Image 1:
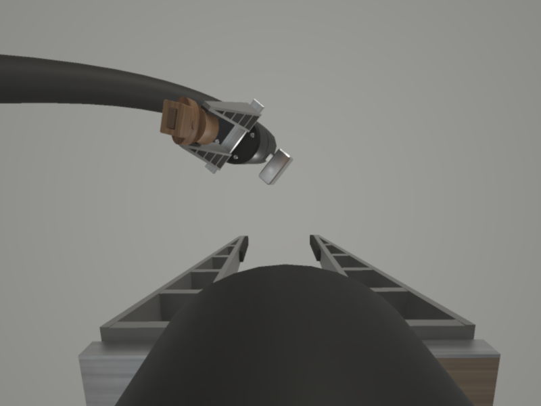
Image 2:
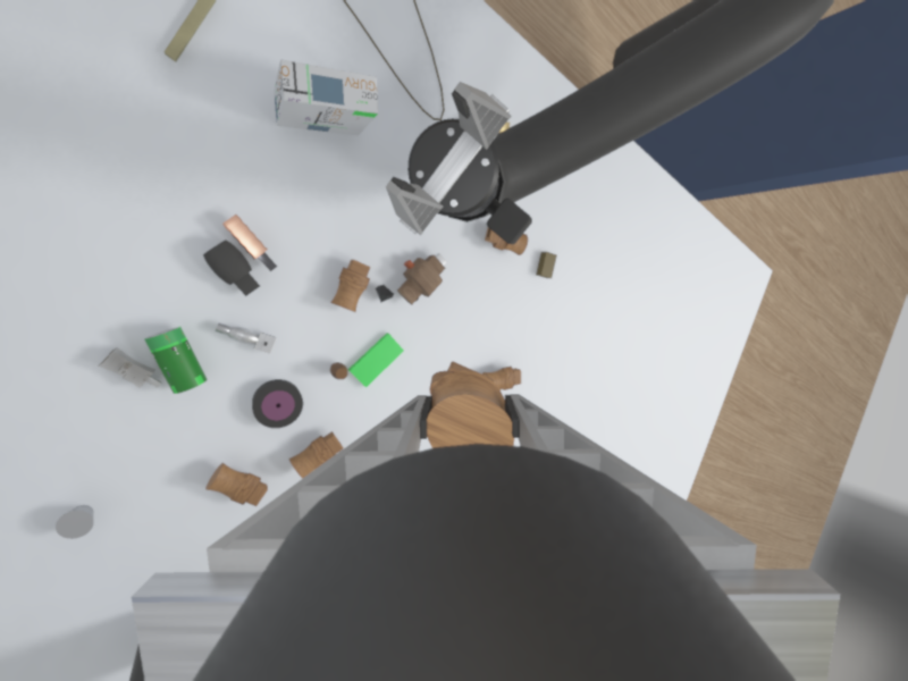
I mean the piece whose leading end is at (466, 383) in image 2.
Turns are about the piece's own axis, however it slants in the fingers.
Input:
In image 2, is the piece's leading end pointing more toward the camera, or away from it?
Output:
Away
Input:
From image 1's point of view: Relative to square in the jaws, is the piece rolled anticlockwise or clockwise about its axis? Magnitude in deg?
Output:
26° anticlockwise
